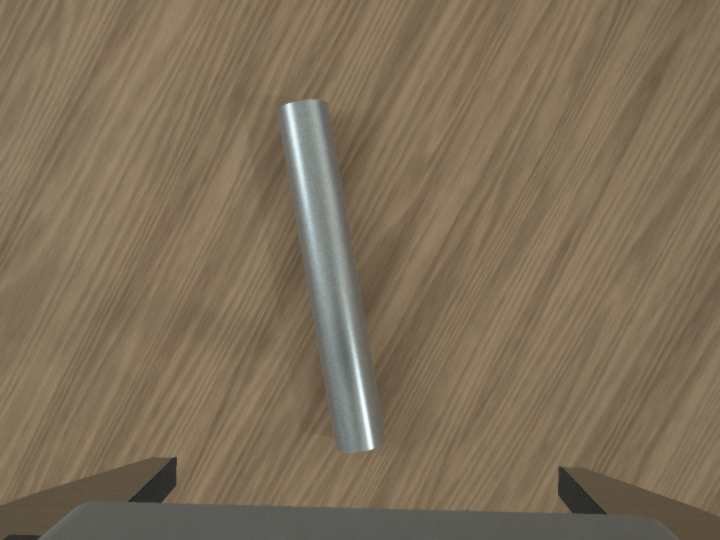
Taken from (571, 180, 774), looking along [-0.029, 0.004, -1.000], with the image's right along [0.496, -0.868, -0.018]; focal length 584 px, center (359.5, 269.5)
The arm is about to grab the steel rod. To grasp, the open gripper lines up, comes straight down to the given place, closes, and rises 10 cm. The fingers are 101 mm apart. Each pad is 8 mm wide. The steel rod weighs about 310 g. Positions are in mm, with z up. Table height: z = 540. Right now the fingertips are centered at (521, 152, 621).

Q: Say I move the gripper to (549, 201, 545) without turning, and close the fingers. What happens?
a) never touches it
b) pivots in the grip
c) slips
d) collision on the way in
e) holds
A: e
